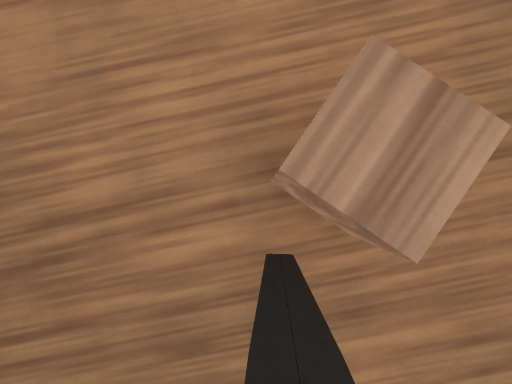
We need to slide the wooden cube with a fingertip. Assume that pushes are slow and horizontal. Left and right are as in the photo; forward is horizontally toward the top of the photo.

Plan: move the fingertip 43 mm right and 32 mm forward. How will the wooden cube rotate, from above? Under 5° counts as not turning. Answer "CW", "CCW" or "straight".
CCW

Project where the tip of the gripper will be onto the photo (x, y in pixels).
(366, 192)

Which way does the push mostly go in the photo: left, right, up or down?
right

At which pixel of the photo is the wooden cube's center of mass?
(357, 161)

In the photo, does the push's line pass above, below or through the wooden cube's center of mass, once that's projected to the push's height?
Below it

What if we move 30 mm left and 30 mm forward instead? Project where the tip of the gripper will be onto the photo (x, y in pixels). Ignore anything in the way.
(218, 196)

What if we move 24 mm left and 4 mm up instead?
(230, 259)

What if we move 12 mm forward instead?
(279, 233)
